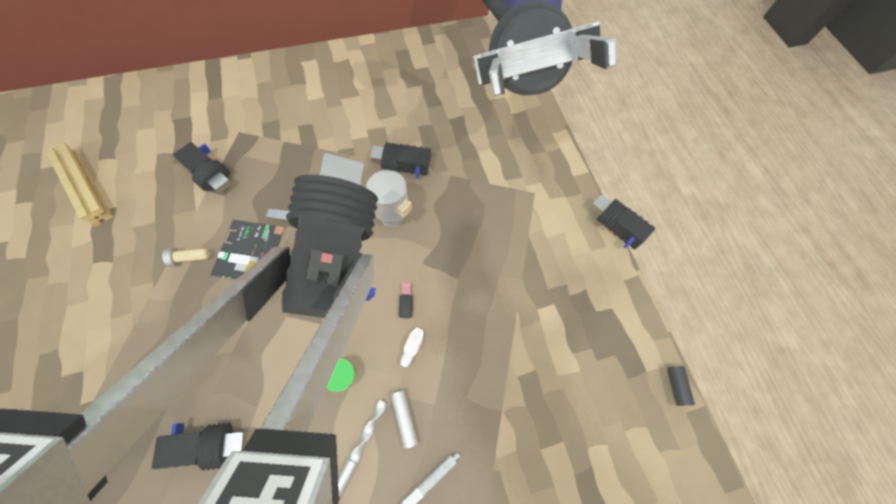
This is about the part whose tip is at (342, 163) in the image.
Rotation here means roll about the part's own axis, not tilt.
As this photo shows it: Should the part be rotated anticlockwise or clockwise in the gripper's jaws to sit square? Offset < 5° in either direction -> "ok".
anticlockwise

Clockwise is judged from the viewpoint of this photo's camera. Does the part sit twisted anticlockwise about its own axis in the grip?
no
